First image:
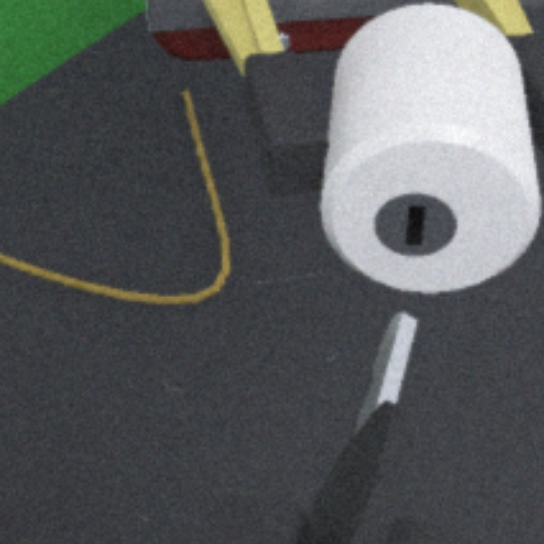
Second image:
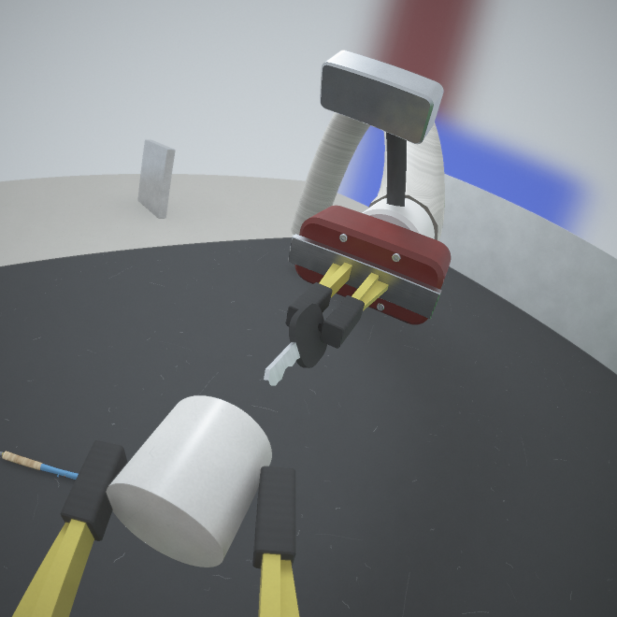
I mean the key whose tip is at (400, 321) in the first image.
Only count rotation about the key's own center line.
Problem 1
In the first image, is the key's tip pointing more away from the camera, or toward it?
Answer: Away

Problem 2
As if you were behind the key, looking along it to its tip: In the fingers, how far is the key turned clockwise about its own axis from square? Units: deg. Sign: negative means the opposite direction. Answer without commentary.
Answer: 27
